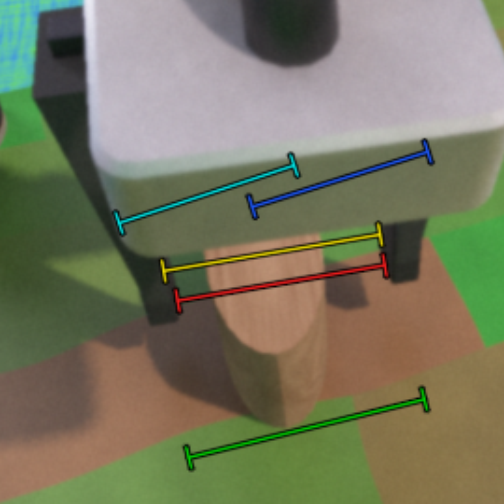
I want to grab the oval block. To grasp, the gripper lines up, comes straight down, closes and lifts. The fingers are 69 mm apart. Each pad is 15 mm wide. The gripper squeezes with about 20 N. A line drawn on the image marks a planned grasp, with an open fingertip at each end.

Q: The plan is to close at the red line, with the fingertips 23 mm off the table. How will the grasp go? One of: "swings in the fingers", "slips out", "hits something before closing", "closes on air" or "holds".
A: holds
